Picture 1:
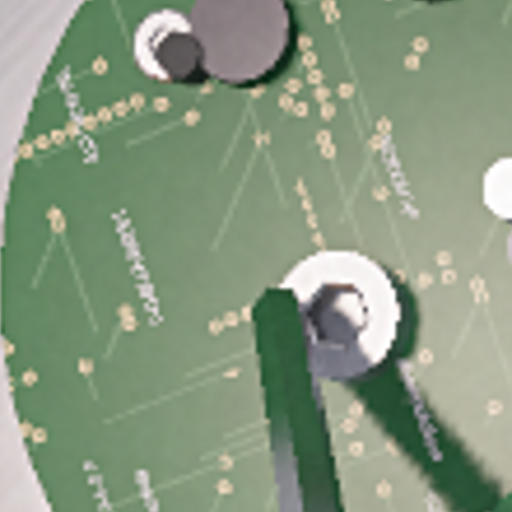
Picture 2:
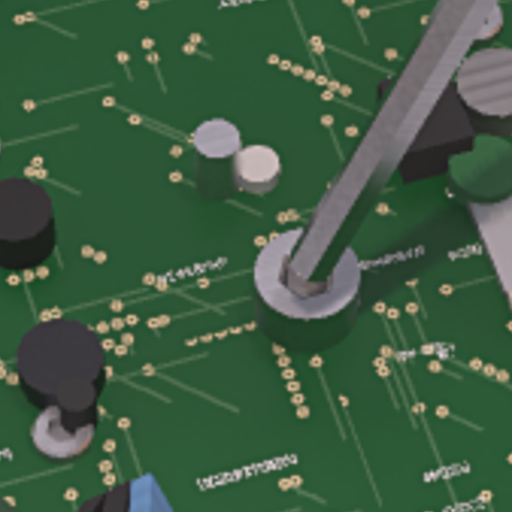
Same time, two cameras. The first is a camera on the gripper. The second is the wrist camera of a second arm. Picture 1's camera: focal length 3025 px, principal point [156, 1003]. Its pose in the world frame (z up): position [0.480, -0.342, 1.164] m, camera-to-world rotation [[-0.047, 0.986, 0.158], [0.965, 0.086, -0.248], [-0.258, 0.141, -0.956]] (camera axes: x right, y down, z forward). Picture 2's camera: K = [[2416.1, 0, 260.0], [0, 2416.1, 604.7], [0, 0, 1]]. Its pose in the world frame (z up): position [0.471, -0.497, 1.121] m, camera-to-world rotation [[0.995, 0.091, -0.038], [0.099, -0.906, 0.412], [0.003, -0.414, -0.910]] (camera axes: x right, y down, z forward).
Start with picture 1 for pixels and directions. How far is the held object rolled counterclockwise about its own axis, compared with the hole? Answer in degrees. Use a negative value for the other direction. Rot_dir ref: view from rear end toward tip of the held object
+3
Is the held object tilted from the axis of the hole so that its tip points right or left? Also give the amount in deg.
15 degrees left
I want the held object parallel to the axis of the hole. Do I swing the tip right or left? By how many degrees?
15 degrees right
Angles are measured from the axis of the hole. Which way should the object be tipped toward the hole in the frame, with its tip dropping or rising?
dropping
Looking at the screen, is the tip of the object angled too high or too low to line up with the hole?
Too high
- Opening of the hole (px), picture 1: [335, 315]
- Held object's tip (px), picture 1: [278, 310]
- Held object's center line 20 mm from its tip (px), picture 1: [295, 408]
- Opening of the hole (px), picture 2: [307, 273]
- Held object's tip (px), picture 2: [307, 267]
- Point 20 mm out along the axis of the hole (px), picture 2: [312, 133]
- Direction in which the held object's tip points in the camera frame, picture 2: [-0.40, 0.58, 0.71]
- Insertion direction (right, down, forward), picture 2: [0.00, 0.41, 0.91]
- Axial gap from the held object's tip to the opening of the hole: 5 mm
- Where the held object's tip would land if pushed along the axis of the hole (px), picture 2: [306, 303]
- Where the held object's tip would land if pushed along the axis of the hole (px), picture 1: [295, 316]
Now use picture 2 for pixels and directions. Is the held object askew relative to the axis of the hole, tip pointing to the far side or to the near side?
Near side
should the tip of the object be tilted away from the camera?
yes
